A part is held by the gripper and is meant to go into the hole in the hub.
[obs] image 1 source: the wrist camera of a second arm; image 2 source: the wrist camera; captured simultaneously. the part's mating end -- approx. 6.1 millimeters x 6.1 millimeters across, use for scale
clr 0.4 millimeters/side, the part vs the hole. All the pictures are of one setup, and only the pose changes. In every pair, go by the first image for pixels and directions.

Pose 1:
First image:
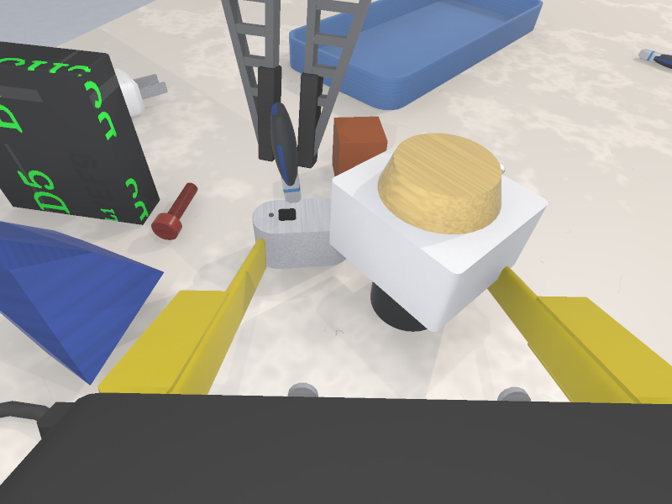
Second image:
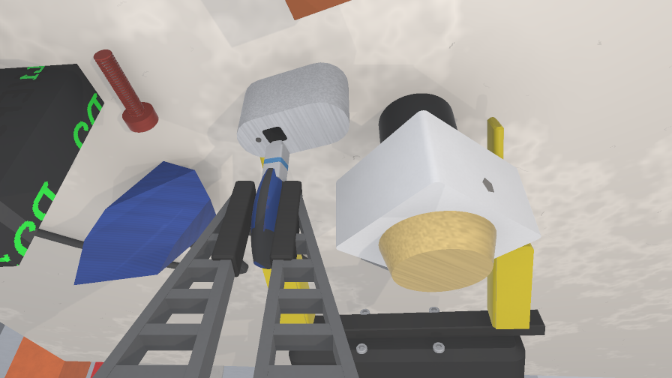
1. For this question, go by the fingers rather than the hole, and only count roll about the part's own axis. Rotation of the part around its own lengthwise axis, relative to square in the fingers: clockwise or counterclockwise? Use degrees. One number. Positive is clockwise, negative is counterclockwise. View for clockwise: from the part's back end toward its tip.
-19
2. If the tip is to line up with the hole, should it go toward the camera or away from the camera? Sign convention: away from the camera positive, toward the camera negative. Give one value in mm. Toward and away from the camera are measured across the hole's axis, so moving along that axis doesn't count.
-1.6
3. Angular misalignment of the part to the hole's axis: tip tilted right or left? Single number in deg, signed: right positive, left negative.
5

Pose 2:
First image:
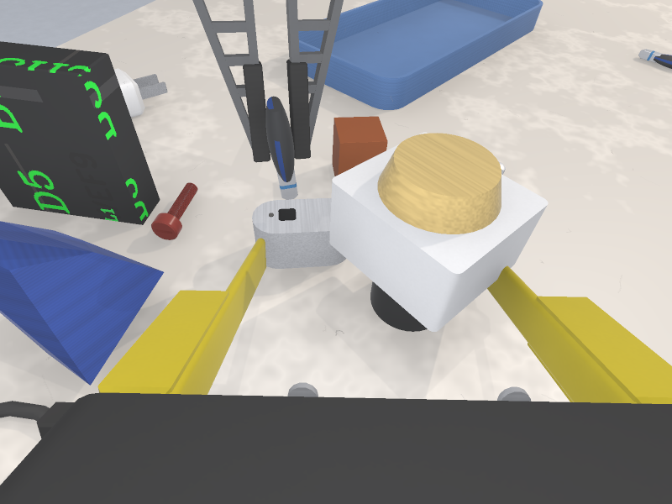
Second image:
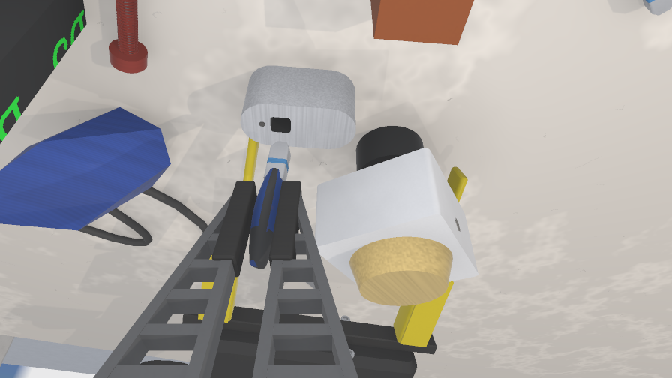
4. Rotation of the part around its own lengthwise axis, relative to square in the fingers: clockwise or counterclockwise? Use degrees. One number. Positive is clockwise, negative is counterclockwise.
0
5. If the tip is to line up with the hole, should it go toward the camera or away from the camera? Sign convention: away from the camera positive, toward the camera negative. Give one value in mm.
-0.2
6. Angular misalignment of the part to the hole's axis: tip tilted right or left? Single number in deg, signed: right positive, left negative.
5

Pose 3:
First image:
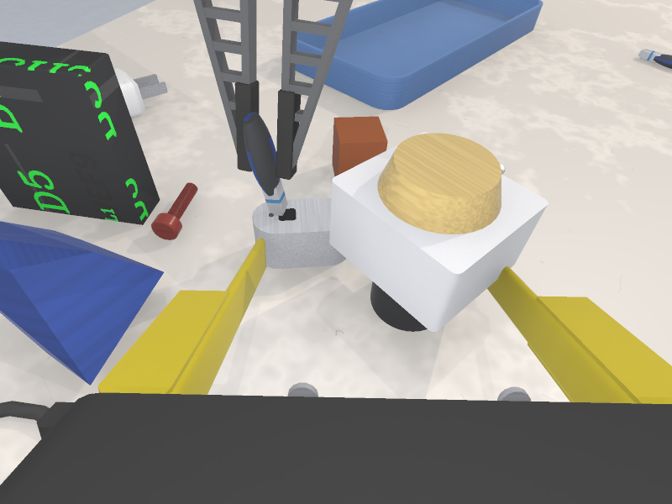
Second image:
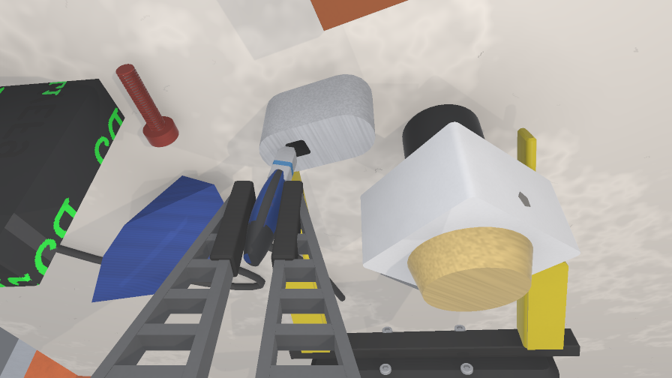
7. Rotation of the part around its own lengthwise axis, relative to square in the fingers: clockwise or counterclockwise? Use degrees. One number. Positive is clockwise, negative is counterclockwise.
0
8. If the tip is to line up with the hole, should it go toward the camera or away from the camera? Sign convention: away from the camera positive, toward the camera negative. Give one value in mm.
-0.8
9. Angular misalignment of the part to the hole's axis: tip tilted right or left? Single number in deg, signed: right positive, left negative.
10

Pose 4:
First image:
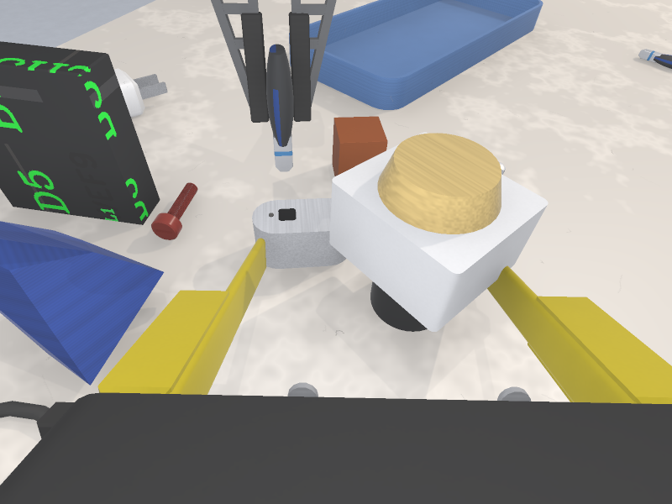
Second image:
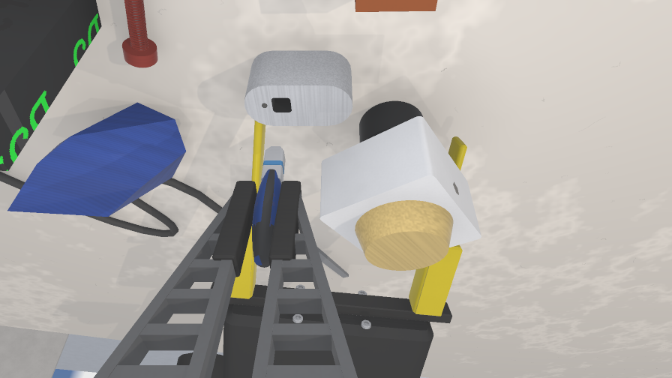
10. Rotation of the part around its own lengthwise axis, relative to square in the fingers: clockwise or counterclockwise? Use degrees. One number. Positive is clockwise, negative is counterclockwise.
0
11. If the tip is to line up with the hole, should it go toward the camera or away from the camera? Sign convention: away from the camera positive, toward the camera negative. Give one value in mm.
0.0
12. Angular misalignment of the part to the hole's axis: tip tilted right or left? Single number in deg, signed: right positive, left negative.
0

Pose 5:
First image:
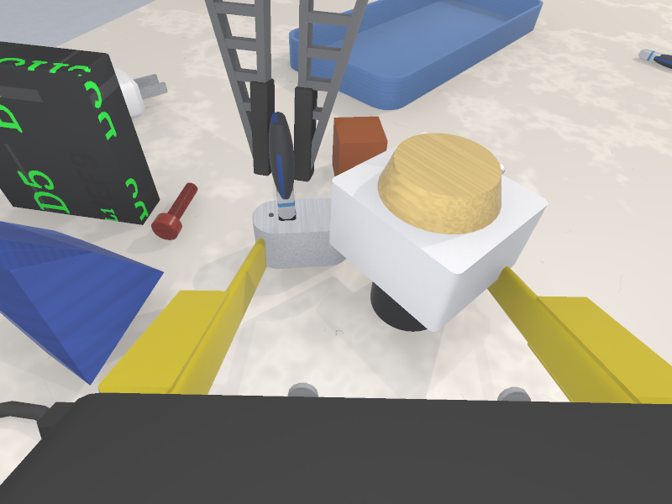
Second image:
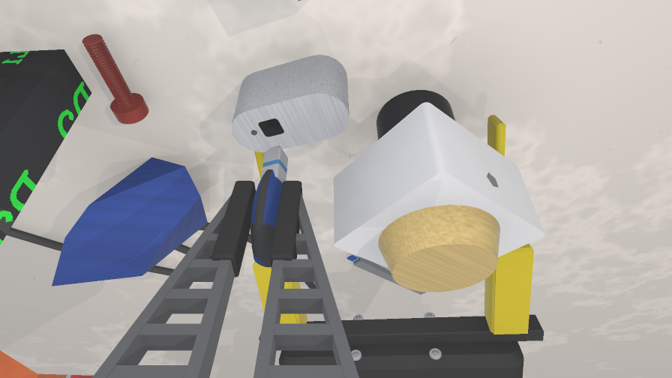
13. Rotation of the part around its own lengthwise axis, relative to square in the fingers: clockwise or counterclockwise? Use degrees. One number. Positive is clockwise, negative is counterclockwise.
-21
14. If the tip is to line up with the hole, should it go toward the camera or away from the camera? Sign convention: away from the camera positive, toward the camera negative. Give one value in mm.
5.8
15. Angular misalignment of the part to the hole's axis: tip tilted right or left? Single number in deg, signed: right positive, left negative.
1
